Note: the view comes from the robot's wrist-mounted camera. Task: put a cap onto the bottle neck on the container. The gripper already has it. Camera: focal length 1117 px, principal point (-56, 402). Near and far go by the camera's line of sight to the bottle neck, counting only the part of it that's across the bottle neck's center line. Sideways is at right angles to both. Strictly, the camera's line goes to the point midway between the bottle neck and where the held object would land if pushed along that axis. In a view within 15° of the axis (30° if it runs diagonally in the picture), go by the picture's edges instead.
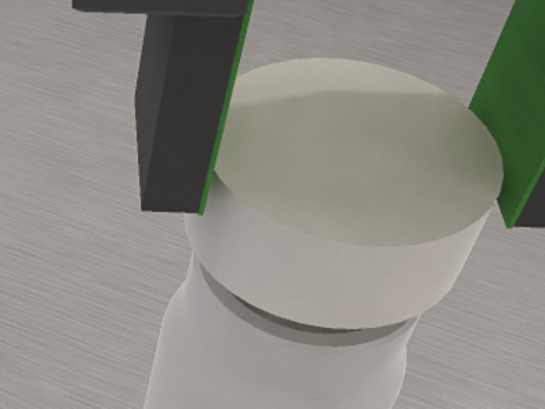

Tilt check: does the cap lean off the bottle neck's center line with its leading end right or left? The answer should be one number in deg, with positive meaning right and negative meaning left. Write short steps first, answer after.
Leading end at (320, 229)
10 mm back along its center line: (340, 171)
If it were straight, that would be at (340, 171)
The difference has a component of 0.1 px left
At about 8.19 px/mm, that's 0.1 / 8.19 = 0.0 mm
Its upper end leans asin(0.0 / 10) = 0° that way
Final answer: 0
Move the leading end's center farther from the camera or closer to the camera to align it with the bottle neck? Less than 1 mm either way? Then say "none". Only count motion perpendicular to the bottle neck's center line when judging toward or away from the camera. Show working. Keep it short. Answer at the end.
Leading end at (320, 229), bottle neck at (310, 263)
Gap along the axis ≈ 5.7 mm
Pushed straight on, it lands at (309, 260)
Its miss has a component of 2.6 px farther from the camera
Scale that way ≈ 4.97 px/mm
Offset = 2.6 / 4.97 = 0.5 mm
Final answer: none
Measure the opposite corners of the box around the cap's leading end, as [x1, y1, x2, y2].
[184, 143, 461, 330]
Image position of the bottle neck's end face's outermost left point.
(202, 232)
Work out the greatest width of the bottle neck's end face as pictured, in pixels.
229 px
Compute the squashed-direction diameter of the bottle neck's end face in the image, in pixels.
150 px
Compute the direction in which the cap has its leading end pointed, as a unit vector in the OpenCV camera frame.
[0.01, 0.62, 0.79]
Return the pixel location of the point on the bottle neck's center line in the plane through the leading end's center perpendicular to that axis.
(320, 232)
